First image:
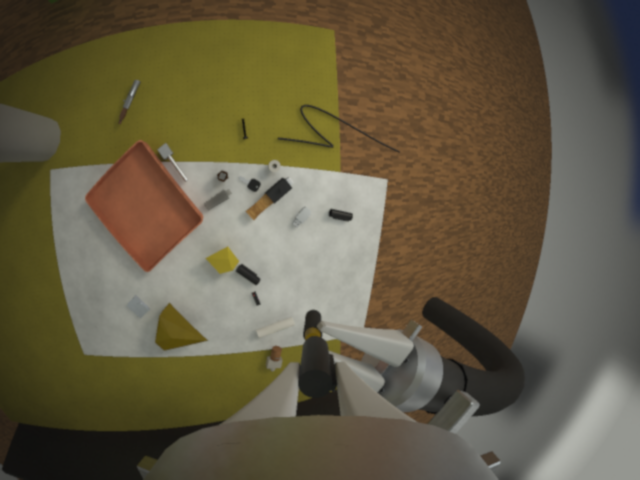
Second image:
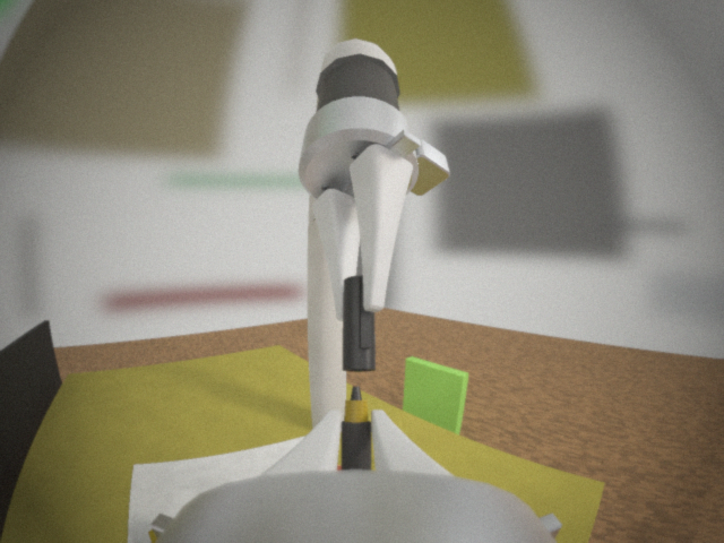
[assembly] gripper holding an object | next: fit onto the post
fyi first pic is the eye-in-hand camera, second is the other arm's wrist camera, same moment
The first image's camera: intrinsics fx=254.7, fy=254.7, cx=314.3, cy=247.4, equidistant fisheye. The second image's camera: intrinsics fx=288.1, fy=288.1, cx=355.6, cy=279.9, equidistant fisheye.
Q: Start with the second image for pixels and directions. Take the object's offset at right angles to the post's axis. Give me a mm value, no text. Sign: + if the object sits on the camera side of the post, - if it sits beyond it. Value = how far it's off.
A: 1.5
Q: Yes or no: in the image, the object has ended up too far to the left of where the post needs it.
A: No
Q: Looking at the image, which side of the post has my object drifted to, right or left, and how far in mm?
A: Right, 1.3 mm
